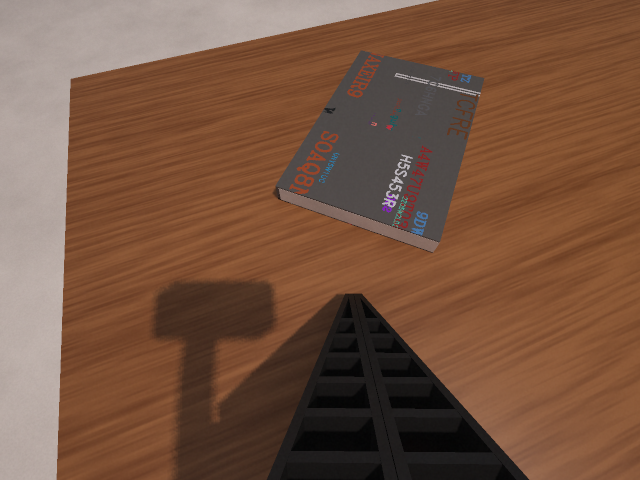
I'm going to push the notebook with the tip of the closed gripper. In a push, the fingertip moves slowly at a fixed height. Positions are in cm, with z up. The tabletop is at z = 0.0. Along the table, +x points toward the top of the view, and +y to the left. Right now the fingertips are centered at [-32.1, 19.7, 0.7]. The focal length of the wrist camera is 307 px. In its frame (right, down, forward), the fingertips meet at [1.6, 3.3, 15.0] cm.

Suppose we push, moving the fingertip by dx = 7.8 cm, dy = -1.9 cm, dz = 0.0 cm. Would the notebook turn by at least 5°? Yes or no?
No
